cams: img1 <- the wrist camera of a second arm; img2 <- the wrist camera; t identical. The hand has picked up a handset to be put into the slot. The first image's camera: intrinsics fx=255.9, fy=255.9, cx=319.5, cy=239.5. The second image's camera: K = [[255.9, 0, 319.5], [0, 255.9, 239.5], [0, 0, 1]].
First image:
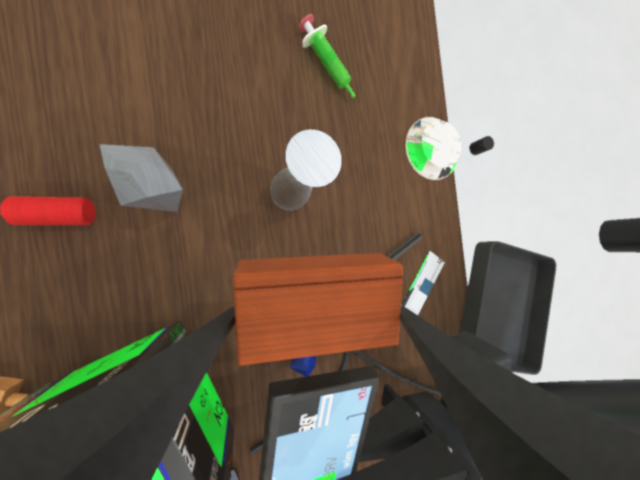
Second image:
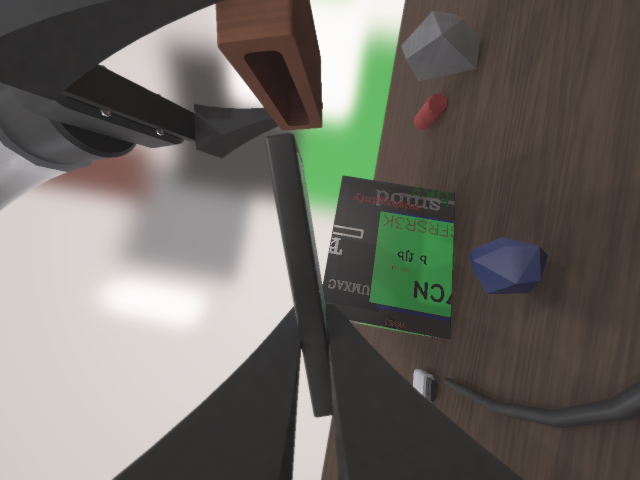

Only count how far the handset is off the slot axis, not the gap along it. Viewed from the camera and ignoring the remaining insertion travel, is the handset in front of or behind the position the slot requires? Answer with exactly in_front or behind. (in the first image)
behind
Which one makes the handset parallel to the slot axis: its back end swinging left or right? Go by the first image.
right
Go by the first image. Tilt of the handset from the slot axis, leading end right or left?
right
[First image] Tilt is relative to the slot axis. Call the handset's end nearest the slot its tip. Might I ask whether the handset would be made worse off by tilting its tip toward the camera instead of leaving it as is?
Yes
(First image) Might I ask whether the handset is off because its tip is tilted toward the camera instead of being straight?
Yes
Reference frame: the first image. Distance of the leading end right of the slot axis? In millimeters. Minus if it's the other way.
5.1
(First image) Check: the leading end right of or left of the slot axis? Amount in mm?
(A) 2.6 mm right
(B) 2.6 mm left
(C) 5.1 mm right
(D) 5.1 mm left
C
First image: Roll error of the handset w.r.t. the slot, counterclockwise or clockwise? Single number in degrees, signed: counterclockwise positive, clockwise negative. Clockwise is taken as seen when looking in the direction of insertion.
-8
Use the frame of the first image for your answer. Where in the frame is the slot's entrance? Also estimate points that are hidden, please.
[318, 339]
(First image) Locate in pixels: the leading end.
[327, 379]
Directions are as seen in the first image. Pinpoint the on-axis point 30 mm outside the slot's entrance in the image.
[318, 387]
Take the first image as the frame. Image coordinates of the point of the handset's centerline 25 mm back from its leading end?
[321, 413]
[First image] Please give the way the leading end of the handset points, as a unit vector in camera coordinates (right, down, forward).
[0.14, -0.95, -0.26]
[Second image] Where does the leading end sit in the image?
[287, 151]
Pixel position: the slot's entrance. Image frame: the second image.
[285, 98]
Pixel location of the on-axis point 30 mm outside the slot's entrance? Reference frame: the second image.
[287, 159]
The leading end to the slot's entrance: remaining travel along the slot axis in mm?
27.6 mm
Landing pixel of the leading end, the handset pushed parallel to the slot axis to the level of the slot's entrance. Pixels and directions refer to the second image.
[286, 92]
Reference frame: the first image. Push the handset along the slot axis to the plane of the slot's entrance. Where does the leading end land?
[327, 336]
